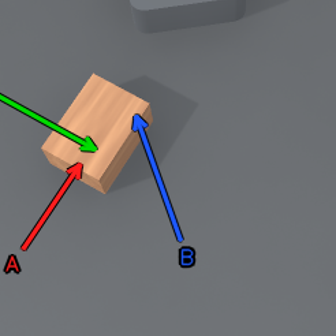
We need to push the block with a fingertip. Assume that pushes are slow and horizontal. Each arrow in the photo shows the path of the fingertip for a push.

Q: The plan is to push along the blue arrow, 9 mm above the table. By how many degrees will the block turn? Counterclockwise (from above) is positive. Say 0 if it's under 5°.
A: 30
